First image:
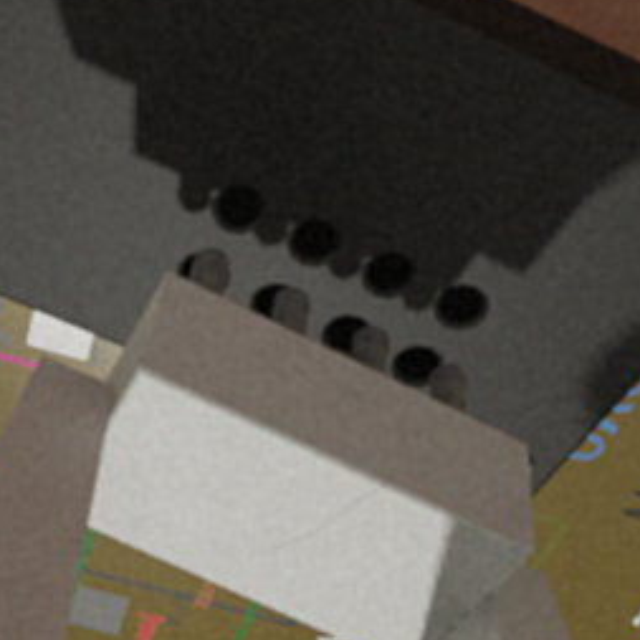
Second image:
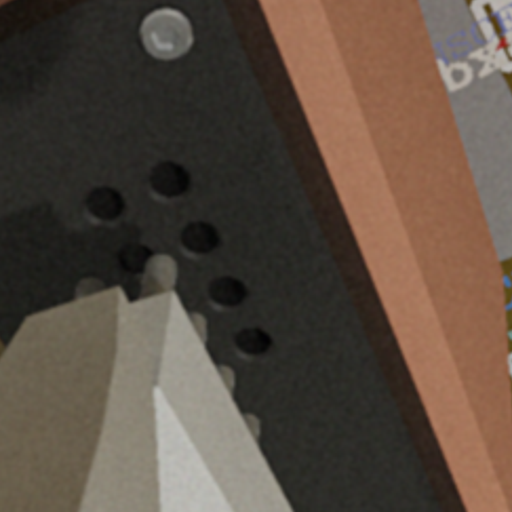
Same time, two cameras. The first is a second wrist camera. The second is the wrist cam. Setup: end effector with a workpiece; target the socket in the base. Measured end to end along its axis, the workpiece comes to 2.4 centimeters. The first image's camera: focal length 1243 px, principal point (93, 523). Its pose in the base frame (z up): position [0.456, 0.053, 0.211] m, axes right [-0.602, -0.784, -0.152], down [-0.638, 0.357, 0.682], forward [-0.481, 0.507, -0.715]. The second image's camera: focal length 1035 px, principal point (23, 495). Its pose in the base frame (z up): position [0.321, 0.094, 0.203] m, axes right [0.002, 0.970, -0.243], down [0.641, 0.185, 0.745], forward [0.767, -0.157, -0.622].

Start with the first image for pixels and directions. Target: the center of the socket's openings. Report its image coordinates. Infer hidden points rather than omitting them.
(331, 291)
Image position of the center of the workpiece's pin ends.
(309, 352)
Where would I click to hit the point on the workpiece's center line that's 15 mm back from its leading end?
(295, 460)
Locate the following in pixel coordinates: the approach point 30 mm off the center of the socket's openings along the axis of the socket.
(325, 494)
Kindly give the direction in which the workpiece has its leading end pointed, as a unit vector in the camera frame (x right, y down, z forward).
[0.20, -0.69, 0.69]
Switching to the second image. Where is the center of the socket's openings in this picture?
(181, 278)
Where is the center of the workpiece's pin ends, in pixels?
(172, 359)
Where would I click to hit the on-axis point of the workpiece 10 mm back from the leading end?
(162, 424)
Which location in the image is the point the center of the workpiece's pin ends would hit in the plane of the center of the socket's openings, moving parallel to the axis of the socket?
(187, 292)
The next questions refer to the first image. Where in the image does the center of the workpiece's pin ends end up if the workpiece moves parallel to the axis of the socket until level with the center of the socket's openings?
(312, 281)
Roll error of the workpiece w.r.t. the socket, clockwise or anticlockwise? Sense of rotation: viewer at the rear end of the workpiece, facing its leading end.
Clockwise
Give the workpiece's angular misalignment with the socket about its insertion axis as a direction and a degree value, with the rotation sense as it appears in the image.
clockwise 2 deg
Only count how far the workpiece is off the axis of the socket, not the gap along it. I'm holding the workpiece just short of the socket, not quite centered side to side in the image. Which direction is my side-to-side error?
Leftward.
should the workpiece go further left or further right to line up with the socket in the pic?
further right
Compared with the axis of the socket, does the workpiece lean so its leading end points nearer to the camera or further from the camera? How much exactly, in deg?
1 degree nearer
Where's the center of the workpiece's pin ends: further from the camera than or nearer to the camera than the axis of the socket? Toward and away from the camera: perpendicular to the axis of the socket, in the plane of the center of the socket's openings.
Nearer
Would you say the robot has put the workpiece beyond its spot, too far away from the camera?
No
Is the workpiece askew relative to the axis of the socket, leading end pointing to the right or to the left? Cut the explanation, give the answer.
Right
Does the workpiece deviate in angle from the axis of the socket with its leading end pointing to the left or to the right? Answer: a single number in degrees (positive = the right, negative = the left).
3
